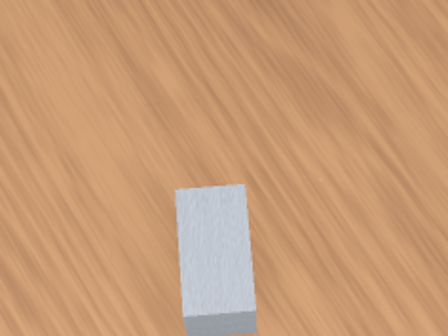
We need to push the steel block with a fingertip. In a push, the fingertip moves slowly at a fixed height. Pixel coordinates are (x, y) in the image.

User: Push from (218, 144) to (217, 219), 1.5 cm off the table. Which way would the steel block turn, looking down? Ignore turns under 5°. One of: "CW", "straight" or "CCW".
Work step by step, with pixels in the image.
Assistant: In the image, it goes mostly down.
The center of mass is at (216, 261).
The push's line passes through the center of mass.
Pushing down, through the center of mass, slides it with almost no turn.
Answer: straight
